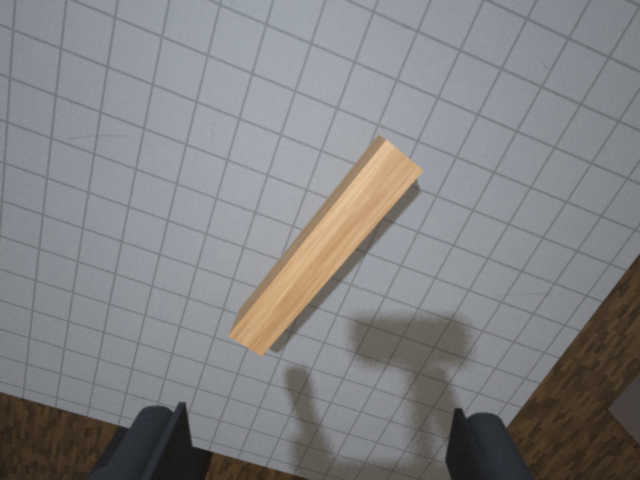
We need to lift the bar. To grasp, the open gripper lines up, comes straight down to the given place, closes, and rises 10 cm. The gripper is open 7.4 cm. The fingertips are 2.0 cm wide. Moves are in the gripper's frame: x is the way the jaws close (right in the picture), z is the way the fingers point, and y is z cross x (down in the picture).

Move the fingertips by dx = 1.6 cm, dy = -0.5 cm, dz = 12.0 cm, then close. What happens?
A finger hits the bar on the way in.

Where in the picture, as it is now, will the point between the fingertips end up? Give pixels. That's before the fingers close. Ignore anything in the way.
(350, 251)

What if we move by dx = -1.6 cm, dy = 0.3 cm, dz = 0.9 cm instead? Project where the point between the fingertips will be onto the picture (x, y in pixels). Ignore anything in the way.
(269, 414)
